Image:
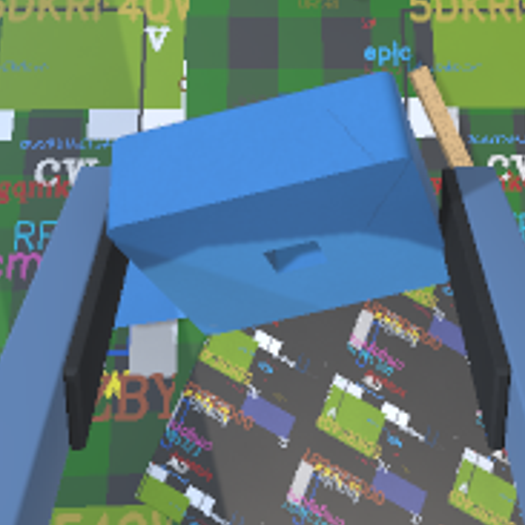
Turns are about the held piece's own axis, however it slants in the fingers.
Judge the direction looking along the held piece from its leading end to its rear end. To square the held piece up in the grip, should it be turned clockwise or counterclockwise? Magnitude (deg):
Counterclockwise, 16°
